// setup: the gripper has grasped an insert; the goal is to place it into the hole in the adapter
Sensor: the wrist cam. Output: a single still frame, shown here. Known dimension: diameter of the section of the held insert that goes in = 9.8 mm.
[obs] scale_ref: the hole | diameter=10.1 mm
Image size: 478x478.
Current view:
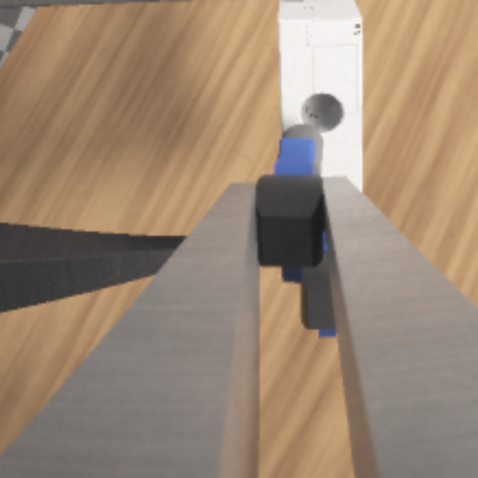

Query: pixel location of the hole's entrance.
(321, 113)
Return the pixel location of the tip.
(302, 142)
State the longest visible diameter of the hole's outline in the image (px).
43 px
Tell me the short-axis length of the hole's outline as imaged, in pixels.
40 px
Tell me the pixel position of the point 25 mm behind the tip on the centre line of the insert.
(295, 185)
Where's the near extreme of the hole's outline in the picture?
(320, 93)
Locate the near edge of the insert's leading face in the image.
(301, 123)
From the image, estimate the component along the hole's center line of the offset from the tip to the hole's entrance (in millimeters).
7.8 mm
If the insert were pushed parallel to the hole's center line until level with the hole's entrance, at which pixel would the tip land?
(302, 131)
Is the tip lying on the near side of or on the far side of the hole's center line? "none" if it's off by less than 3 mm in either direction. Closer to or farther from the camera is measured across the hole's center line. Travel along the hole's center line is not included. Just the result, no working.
Far side
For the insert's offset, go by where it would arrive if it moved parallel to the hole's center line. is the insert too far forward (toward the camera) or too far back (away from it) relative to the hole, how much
too far back, 4.2 mm
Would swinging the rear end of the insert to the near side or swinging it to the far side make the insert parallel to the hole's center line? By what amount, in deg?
0.0°
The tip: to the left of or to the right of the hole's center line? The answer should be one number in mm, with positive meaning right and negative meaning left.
-4.9
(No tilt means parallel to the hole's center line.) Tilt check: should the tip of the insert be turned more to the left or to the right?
left
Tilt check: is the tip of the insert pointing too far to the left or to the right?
right
